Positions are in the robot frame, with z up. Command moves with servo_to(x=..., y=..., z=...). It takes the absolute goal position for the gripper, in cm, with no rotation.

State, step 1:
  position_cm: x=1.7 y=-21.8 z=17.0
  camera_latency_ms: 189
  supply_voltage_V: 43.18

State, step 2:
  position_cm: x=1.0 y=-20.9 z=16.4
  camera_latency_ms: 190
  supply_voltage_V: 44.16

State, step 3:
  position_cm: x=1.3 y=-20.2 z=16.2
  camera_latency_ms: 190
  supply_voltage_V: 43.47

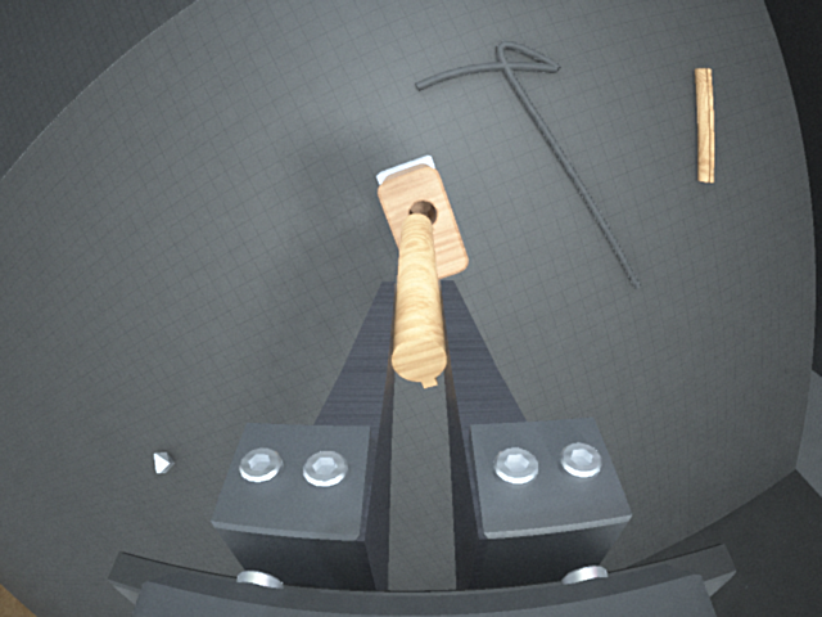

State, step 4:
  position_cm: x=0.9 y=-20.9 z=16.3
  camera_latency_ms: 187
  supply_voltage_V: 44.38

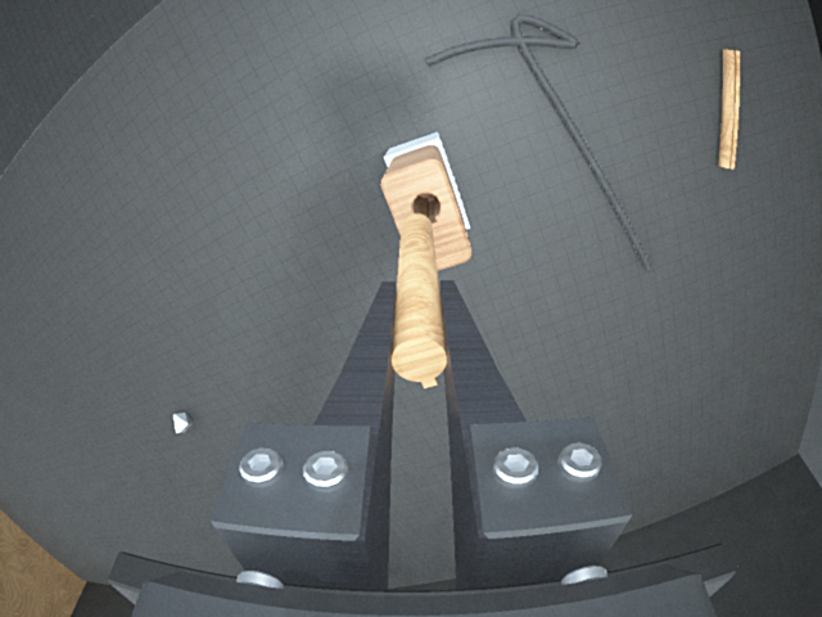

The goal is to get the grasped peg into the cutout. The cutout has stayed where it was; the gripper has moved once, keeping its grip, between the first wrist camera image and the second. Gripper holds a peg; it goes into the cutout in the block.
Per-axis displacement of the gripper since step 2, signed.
x=-0.1 y=0.0 z=-0.1
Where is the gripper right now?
x=0.9 y=-20.9 z=16.3
